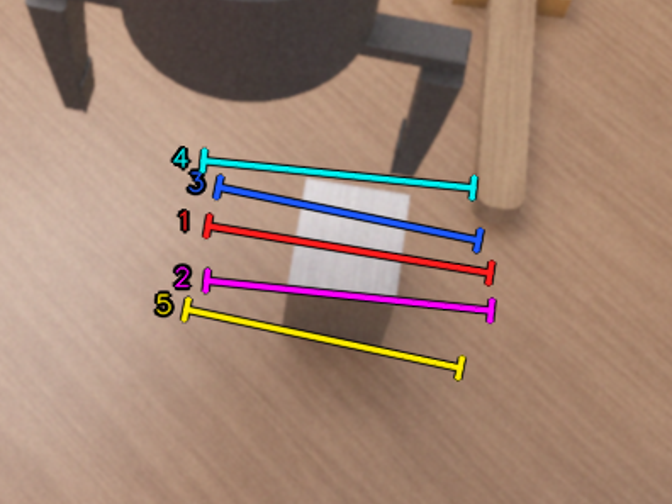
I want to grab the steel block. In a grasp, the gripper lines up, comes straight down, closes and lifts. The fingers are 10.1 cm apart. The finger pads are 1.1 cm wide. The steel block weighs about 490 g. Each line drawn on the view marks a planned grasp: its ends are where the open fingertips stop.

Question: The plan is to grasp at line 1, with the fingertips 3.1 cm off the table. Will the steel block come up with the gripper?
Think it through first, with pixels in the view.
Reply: Open fingertips: (207, 225) and (490, 273)
Way in: clear.
The fingers overlap it by 0.8 cm from their tips.
Width at the pads: 3.6 cm
Once gripped, the pads press on it head-on.
Weight: about 490 g
Center of mass: (343, 265), 0.1 cm horizontally from the middle of where it's gripped
The pads can hold that.
Answer: Yes
